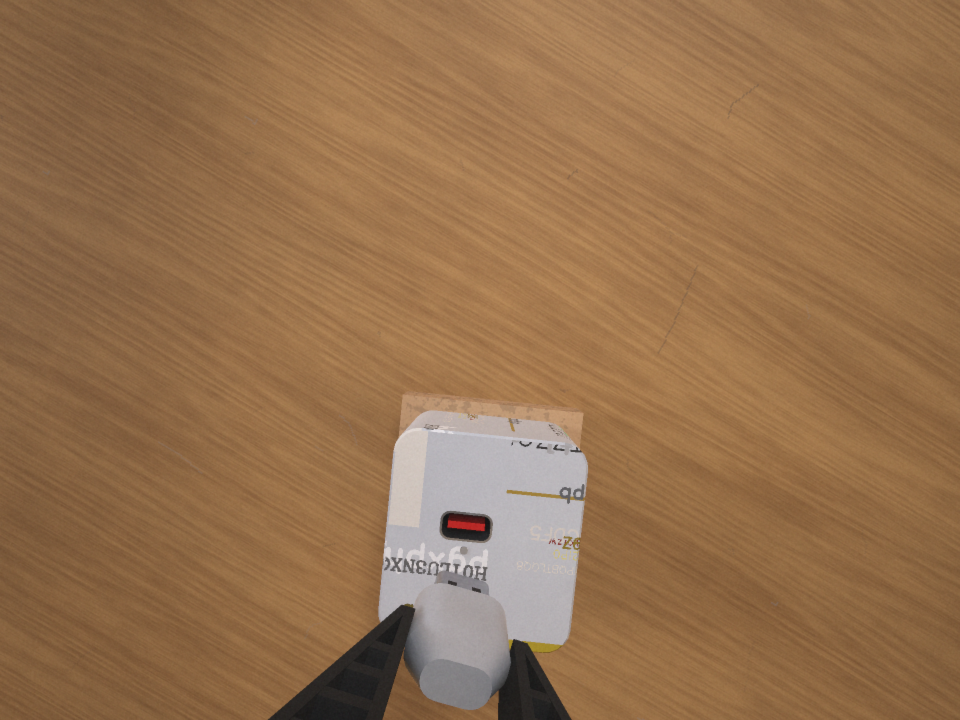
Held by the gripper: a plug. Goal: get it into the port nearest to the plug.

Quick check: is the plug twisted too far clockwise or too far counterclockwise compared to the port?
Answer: clockwise
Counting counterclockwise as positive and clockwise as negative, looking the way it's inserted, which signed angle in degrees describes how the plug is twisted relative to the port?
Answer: -11°
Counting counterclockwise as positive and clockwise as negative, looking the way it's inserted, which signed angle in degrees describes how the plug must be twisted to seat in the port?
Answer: 11°
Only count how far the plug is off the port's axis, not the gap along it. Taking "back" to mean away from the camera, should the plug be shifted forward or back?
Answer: forward
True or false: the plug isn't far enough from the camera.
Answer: False
